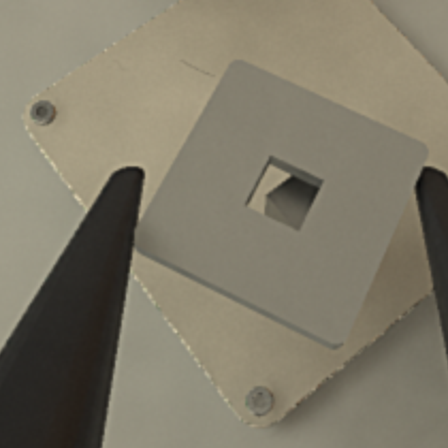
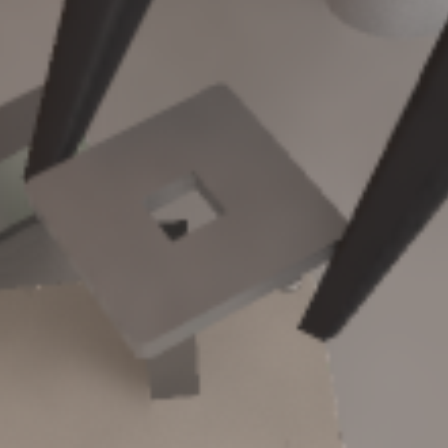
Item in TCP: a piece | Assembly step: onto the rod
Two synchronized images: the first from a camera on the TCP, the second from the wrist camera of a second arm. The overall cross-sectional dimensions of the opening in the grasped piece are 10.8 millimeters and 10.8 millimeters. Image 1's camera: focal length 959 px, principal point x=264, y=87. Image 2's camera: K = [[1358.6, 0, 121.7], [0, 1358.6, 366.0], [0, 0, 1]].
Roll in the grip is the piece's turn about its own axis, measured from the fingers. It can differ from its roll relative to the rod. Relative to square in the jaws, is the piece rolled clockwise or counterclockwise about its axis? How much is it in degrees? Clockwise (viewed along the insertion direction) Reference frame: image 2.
clockwise, 26 degrees
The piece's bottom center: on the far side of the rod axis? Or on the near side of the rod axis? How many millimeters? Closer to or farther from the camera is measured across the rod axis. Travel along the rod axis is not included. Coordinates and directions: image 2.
near side, 0.5 mm
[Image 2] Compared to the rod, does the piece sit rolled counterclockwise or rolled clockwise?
counterclockwise
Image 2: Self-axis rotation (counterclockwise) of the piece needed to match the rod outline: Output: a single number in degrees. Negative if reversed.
-26
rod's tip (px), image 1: x=301, y=198
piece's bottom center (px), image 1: x=282, y=201
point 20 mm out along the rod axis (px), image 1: x=308, y=163
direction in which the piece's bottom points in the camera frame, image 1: [-0.05, 0.43, 0.90]
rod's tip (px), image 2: x=161, y=244
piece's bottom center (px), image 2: x=185, y=223
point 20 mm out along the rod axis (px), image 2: x=154, y=168
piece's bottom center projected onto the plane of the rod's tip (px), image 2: x=186, y=244
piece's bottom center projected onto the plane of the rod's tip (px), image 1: x=281, y=210
